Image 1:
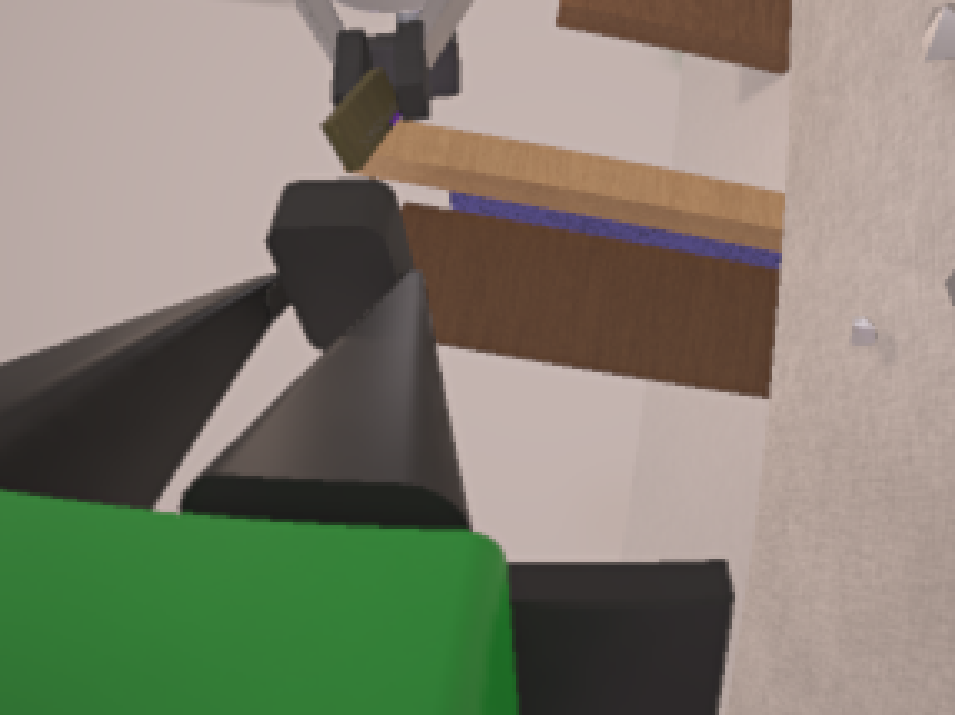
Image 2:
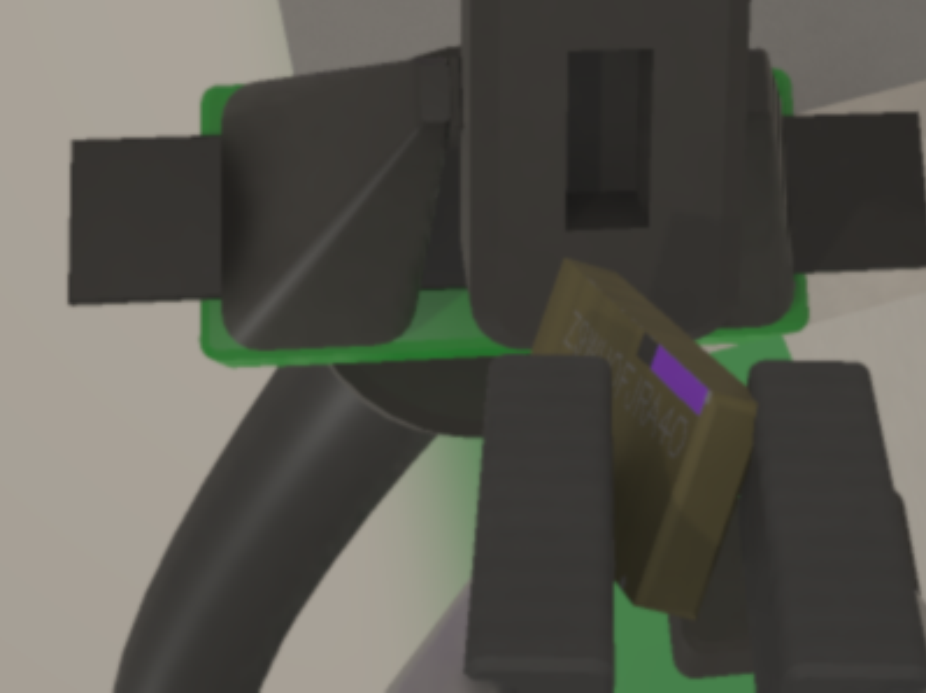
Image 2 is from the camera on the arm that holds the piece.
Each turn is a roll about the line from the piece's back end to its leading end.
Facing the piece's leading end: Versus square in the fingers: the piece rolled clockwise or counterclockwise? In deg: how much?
Counterclockwise, 19 degrees

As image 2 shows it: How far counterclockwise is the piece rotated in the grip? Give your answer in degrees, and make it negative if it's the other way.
-19

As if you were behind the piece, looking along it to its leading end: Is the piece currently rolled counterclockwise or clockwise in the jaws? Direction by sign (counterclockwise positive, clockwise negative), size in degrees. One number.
-19
